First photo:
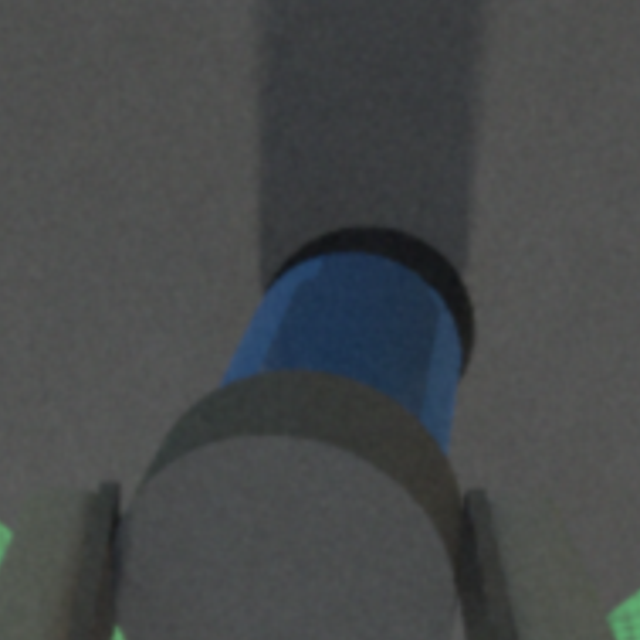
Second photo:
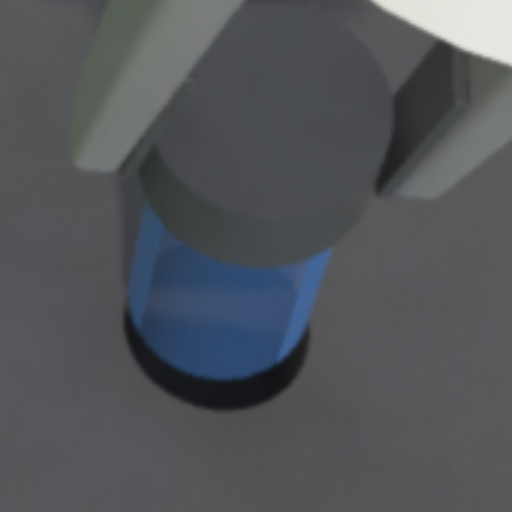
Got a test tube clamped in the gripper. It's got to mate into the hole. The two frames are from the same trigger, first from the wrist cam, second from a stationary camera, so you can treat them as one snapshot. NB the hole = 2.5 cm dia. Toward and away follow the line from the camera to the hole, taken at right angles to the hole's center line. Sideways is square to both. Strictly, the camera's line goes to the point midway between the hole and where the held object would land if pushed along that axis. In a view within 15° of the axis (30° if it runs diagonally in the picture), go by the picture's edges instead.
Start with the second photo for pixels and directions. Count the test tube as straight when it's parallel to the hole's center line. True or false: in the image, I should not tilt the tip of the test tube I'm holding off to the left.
False
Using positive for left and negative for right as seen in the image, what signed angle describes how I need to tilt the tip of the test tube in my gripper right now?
5°
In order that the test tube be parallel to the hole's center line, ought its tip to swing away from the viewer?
no
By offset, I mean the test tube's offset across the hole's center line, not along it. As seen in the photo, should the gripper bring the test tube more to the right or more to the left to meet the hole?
It should bring it more to the right.
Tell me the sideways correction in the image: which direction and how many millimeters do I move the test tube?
Right, 1.3 mm
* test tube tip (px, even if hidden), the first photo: (353, 352)
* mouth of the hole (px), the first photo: (365, 332)
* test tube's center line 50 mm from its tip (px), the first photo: (287, 571)
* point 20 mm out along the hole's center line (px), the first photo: (367, 394)
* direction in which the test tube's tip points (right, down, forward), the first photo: [0.17, -0.42, 0.89]
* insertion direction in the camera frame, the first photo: [0.06, -0.39, 0.92]
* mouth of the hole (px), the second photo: (216, 325)
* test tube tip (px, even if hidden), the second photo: (218, 299)
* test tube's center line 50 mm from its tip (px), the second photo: (265, 126)
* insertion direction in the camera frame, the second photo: [-0.03, 0.41, 0.91]
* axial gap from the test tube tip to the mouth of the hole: 7.4 mm
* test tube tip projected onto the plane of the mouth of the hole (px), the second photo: (205, 323)
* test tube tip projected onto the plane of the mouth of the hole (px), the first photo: (353, 331)
